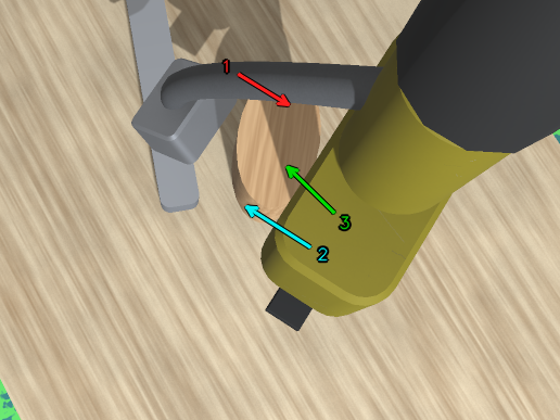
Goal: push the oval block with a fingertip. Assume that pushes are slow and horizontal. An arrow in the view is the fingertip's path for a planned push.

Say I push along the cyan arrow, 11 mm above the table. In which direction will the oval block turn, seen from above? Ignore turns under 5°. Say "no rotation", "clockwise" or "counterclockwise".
clockwise
